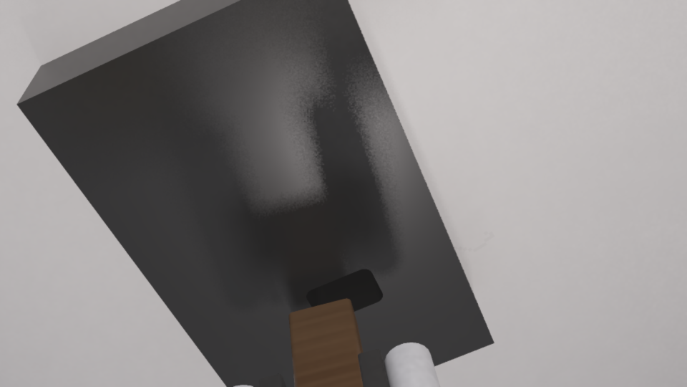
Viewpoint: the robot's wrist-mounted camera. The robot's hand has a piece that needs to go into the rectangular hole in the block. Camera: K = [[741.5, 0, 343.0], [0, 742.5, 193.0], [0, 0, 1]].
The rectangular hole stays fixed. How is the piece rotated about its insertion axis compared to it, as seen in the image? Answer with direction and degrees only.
clockwise 10 degrees

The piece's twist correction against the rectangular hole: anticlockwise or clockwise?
The twist correction is anticlockwise.

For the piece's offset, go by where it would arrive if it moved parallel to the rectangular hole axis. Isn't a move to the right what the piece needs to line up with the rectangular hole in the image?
Yes

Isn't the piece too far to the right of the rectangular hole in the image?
No
